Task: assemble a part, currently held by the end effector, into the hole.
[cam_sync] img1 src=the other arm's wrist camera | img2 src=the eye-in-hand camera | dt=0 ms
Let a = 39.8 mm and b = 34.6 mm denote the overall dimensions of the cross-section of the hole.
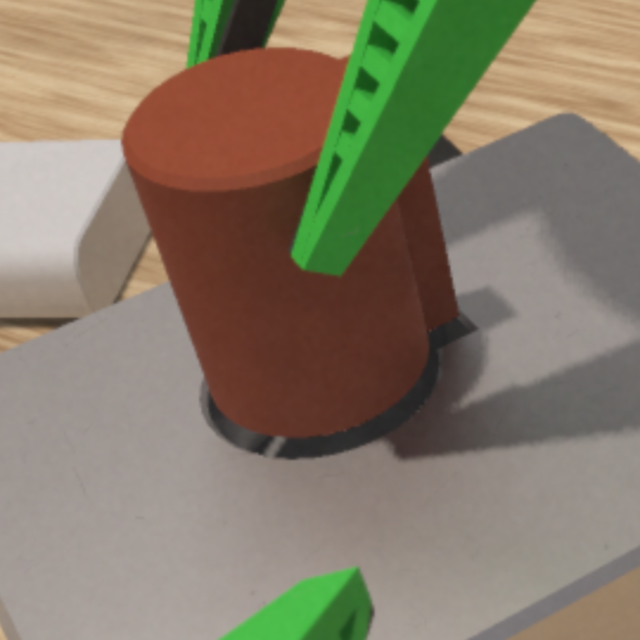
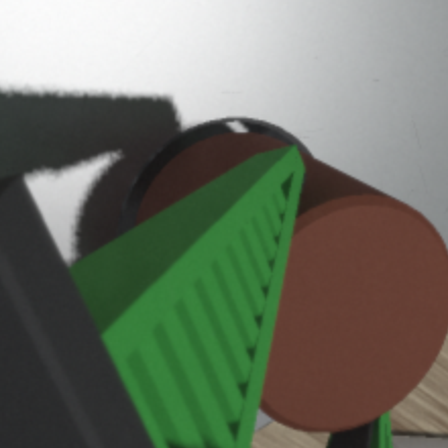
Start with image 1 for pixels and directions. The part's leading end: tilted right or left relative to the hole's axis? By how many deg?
0°
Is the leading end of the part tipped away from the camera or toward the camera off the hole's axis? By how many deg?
0°
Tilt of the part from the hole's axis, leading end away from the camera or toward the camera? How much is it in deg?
0°
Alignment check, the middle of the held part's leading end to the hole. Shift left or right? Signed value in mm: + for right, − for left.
-0.1
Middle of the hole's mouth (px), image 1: (322, 373)
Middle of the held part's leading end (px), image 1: (320, 366)
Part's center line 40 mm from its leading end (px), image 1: (252, 132)
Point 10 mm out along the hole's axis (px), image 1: (306, 320)
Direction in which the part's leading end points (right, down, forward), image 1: [0.10, 0.70, 0.71]
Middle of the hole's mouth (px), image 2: (229, 225)
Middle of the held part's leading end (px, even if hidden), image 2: (231, 227)
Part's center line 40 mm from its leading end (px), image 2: (342, 309)
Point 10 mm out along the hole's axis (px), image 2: (252, 243)
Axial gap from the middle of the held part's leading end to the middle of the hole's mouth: 1.3 mm
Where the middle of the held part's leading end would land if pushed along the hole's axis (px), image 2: (228, 225)
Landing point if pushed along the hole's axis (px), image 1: (322, 373)
